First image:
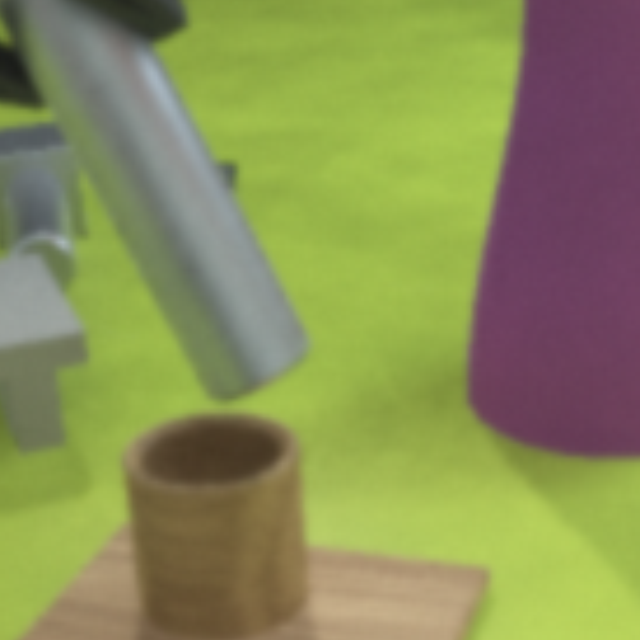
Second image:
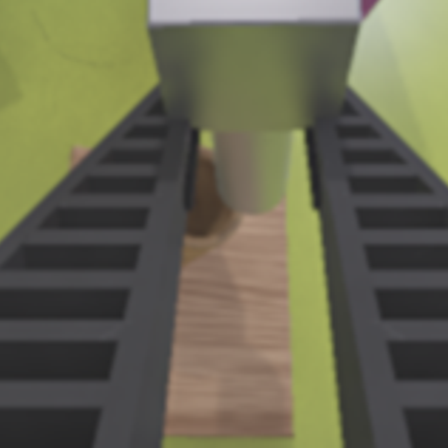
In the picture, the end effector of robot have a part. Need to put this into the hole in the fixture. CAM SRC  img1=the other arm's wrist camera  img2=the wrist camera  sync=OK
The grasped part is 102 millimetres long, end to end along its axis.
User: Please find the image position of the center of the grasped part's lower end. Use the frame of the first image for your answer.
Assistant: [262, 376]
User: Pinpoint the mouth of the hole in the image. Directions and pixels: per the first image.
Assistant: [210, 448]
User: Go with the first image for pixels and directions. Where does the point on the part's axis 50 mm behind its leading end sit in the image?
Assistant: [99, 74]
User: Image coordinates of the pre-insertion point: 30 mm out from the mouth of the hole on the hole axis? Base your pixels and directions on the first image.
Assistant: [191, 262]
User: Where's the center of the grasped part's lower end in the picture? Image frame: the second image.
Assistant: [252, 182]
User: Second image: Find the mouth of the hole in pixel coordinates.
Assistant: [197, 194]
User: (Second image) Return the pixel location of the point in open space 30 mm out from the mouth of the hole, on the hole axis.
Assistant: [246, 155]
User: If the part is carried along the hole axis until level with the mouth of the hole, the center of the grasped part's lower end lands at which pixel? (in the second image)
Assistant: [231, 197]
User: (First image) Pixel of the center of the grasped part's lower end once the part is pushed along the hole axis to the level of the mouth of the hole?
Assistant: [268, 453]
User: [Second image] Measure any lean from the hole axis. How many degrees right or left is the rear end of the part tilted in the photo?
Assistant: 25° left.
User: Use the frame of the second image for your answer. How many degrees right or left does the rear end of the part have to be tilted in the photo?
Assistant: 25° right.
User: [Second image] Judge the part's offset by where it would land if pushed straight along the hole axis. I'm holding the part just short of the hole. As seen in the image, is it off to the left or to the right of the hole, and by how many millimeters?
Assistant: To the right, 9 mm
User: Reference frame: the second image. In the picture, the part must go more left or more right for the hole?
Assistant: More left
